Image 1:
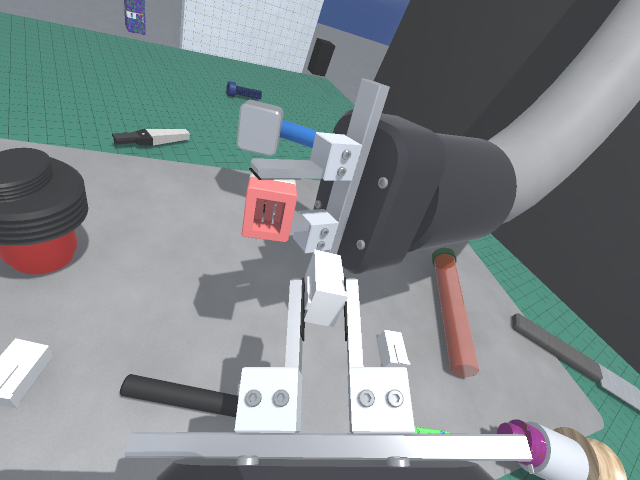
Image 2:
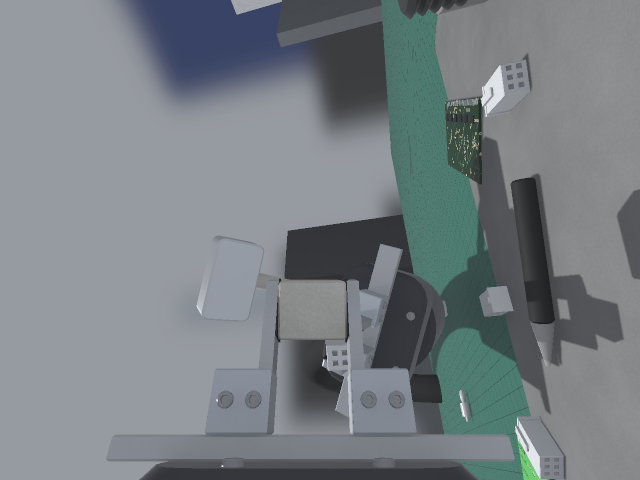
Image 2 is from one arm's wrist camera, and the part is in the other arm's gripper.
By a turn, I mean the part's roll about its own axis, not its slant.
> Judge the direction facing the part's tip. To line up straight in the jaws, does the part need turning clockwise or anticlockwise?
clockwise
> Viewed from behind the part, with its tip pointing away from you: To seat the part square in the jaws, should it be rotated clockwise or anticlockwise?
anticlockwise
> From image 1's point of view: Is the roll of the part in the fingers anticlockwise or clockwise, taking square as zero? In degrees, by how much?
clockwise, 18.9 degrees
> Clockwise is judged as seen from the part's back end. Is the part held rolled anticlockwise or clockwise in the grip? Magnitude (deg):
clockwise, 18.9 degrees
